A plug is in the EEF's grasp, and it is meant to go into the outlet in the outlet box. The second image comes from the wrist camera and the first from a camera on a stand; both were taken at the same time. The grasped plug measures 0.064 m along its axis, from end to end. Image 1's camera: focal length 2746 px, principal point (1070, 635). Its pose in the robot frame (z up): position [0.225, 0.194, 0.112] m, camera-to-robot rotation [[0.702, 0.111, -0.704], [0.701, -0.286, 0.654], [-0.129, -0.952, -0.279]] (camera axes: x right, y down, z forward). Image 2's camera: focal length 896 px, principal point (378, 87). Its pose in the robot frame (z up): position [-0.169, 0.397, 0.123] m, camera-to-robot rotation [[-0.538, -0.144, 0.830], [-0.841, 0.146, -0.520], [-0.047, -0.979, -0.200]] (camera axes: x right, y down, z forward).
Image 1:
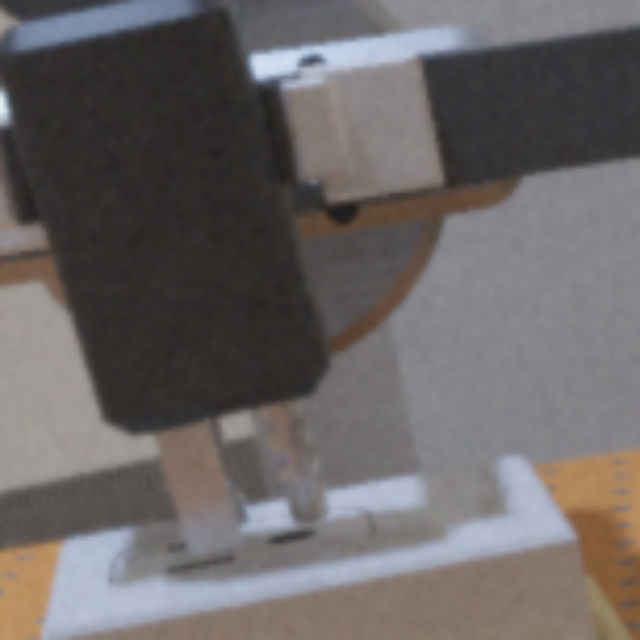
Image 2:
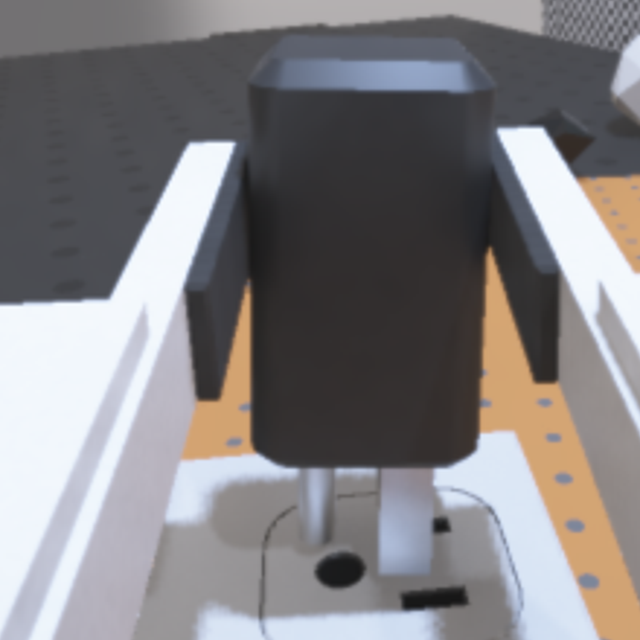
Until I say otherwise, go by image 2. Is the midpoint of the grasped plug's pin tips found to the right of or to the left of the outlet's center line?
Left
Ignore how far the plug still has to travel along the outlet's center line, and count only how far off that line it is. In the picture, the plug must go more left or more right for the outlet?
More right
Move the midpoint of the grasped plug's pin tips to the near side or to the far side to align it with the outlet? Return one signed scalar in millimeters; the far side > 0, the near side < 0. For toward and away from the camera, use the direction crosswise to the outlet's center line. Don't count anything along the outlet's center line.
-3.0
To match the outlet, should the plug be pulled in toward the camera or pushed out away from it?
Pulled in
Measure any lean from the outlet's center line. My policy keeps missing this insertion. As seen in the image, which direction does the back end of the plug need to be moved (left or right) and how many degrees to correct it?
Left, 4 degrees
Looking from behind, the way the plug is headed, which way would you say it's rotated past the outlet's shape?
Clockwise.
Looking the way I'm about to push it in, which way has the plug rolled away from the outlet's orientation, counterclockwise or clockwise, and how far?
Clockwise, 3°.
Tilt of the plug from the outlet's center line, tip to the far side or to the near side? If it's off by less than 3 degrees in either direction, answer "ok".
ok
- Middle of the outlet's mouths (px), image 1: (243, 545)
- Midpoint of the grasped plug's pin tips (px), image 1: (263, 530)
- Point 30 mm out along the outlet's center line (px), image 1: (190, 305)
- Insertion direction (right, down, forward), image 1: [0.13, 0.95, 0.28]
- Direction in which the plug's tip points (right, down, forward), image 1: [0.19, 0.94, 0.29]
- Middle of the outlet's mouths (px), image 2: (386, 565)
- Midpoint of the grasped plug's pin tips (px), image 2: (362, 536)
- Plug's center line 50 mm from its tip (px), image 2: (369, 162)
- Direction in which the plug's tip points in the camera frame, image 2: [-0.02, 0.98, 0.19]
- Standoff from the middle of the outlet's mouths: 2.0 mm
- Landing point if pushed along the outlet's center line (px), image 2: (362, 550)
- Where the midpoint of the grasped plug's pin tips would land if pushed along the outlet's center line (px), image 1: (267, 546)
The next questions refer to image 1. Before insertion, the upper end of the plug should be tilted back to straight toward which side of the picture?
Right
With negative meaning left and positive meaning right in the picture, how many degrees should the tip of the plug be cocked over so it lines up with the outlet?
-4°
